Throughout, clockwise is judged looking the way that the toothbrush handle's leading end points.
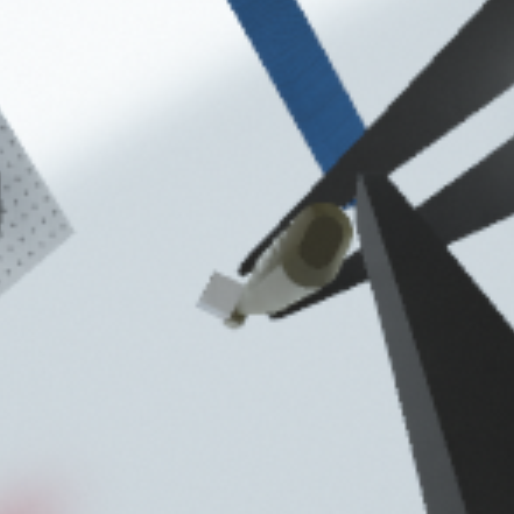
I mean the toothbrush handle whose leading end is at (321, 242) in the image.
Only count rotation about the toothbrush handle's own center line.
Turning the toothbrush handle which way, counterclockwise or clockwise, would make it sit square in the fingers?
Counterclockwise
